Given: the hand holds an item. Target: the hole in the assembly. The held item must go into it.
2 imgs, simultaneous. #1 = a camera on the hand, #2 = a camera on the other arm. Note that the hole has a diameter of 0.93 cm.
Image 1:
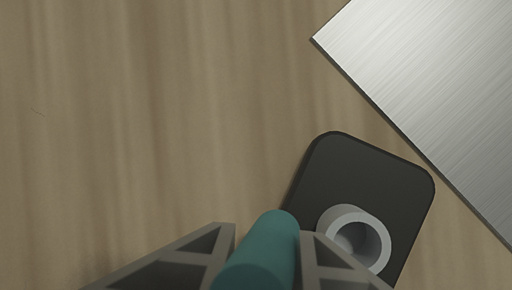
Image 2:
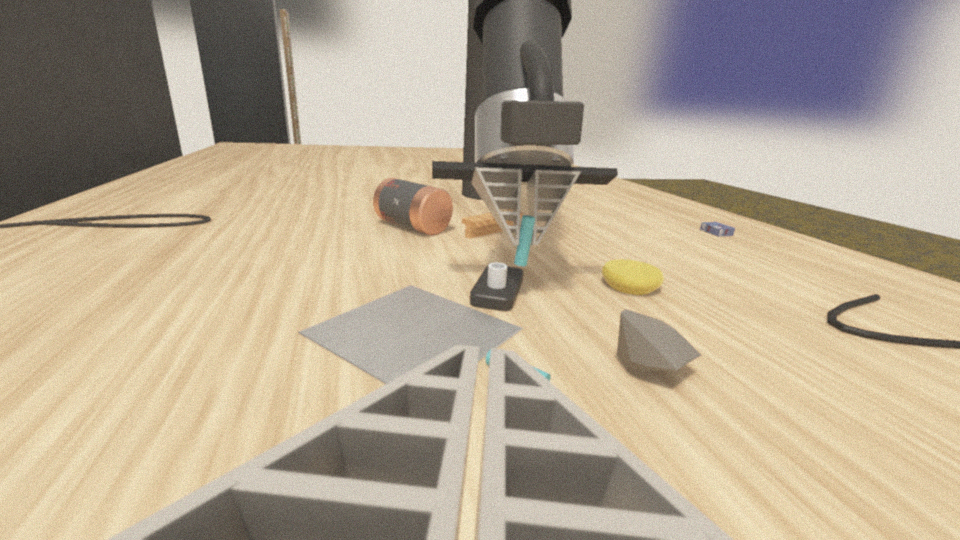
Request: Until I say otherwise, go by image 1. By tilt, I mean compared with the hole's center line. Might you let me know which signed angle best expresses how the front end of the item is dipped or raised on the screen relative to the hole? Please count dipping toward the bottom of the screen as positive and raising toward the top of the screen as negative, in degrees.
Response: -3°
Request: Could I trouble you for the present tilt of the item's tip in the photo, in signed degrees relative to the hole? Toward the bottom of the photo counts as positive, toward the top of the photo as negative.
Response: -3°
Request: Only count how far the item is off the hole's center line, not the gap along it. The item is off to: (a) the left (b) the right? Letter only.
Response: a
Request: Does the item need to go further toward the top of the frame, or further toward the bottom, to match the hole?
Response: Further toward the bottom
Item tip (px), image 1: (276, 233)
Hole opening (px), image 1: (357, 246)
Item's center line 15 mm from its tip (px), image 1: (267, 255)
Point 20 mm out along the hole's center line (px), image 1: (384, 275)
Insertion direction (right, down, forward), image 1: [0.03, 0.02, 1.00]
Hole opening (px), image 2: (497, 265)
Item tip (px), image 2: (520, 264)
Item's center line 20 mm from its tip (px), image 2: (525, 236)
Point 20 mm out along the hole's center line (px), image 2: (499, 238)
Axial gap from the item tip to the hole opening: 2 mm
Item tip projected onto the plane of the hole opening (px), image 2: (520, 266)
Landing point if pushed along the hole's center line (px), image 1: (276, 231)
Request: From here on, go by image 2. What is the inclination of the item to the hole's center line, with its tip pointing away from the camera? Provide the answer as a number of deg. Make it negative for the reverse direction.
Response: -4
